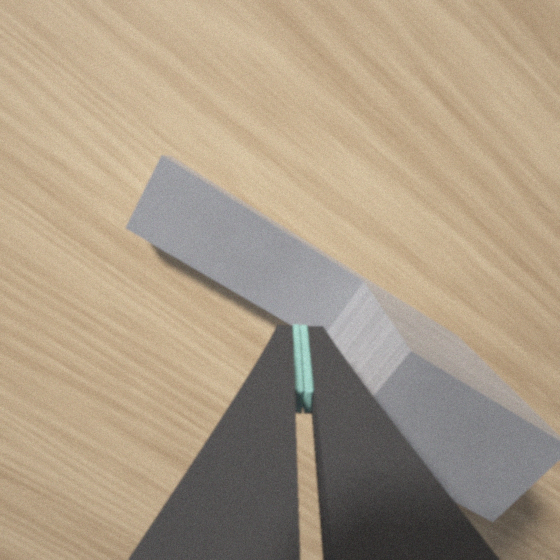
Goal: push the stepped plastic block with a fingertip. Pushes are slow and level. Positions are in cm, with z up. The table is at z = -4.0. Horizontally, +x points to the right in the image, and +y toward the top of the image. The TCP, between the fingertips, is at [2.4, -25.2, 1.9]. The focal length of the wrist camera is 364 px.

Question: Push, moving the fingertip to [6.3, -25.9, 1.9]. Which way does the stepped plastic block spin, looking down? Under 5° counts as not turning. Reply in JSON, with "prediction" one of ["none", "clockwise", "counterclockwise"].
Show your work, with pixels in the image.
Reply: The push goes from [299, 334] to [431, 358].
In the image, it goes mostly right.
The center of mass is at [374, 345]. Projected to the push's height, it's at [397, 393].
The push's line passes above the center of mass.
Pushing right, above the center of mass, turns it clockwise.
Answer: {"prediction": "clockwise"}

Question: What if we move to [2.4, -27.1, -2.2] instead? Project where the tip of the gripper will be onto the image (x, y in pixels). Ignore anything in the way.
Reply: [295, 333]

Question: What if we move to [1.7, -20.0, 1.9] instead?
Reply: [272, 140]
